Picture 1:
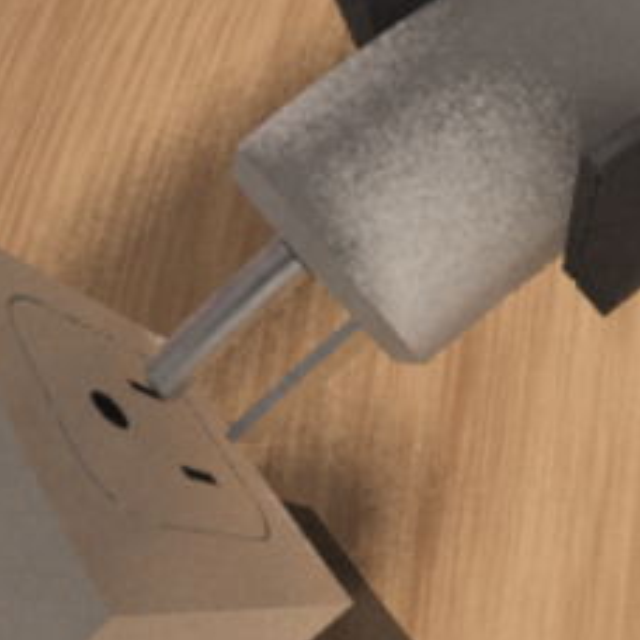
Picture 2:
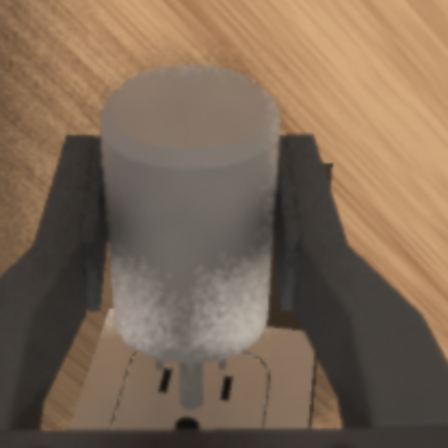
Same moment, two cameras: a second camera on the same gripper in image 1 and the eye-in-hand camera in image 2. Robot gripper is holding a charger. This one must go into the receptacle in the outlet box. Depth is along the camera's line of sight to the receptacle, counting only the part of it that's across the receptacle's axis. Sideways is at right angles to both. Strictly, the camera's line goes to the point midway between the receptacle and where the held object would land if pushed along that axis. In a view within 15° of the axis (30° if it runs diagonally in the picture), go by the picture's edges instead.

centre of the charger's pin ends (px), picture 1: [185, 392]
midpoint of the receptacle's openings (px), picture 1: [144, 422]
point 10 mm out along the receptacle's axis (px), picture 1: [213, 353]
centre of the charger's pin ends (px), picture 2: [191, 378]
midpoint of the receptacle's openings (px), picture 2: [191, 403]
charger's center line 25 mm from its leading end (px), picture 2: [190, 286]
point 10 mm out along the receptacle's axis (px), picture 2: [191, 369]
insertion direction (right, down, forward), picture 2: [-0.01, 0.80, 0.59]
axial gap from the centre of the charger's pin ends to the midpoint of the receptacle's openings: 5 mm
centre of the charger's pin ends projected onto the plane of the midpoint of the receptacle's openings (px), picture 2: [191, 394]
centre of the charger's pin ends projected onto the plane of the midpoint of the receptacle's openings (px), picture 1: [155, 422]

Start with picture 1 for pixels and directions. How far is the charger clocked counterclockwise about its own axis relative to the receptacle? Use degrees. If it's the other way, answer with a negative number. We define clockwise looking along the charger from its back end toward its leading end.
10

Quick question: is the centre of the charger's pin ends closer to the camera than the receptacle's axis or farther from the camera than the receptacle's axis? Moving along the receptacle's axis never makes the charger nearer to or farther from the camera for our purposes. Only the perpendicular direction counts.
farther
